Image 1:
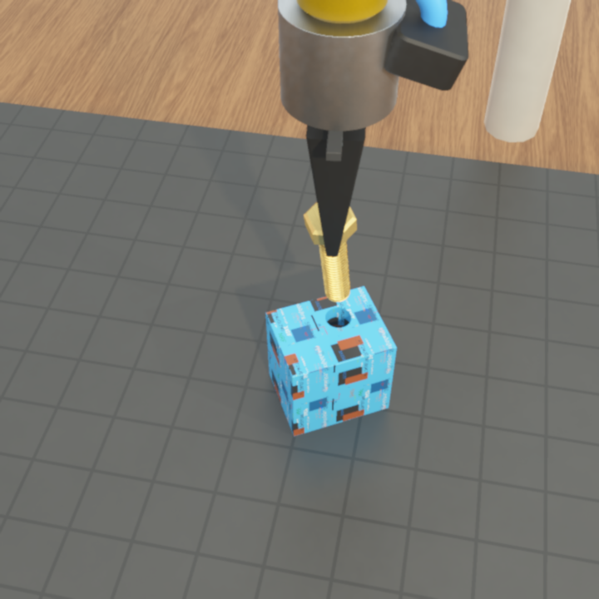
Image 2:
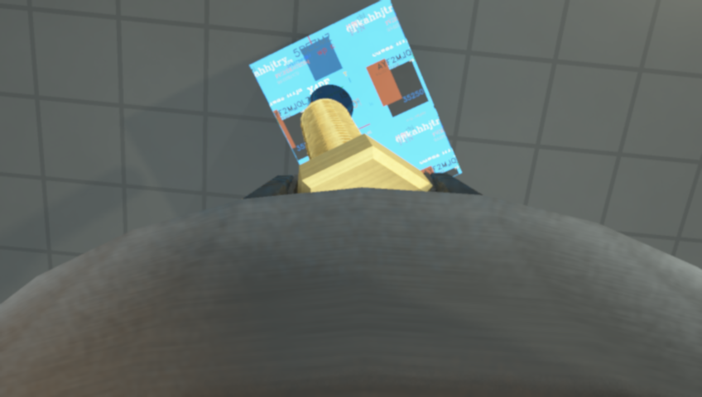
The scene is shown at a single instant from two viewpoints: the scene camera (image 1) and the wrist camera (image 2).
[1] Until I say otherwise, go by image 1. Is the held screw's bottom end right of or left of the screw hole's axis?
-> Left
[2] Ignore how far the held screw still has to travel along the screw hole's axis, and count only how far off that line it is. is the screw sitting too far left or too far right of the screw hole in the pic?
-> too far left
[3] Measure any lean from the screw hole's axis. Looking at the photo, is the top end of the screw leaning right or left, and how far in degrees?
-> Left, 5°
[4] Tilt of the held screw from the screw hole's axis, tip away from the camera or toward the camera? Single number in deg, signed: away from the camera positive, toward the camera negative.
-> 9
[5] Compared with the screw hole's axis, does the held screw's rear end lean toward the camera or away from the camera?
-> Toward
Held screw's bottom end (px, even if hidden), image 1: (337, 291)
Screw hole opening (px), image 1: (338, 317)
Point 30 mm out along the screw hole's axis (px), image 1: (339, 292)
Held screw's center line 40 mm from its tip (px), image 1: (334, 262)
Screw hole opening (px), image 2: (330, 107)
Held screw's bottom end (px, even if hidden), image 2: (325, 122)
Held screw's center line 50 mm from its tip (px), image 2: (341, 161)
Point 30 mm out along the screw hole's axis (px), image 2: (326, 118)
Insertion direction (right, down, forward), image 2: [0.01, -0.31, 0.95]
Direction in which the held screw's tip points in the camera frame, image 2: [-0.14, -0.37, 0.92]
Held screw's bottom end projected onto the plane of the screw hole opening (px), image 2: (329, 110)
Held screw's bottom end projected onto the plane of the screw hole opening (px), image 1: (336, 317)
